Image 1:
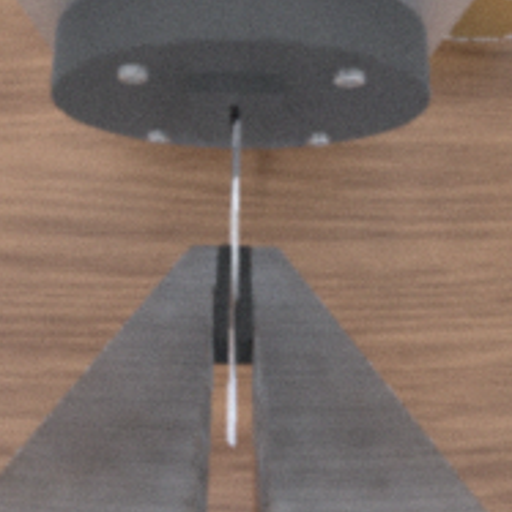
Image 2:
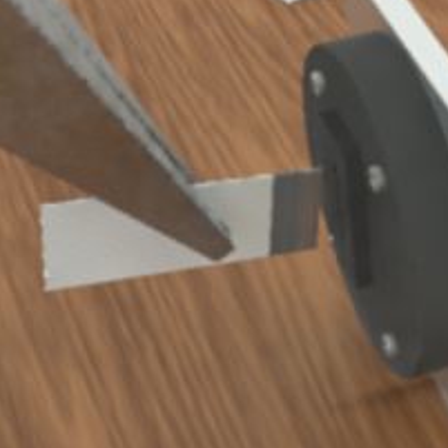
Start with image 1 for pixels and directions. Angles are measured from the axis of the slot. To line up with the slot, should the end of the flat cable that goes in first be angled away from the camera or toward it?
toward
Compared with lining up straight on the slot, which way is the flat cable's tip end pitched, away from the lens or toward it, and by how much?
Away from the lens, 8°
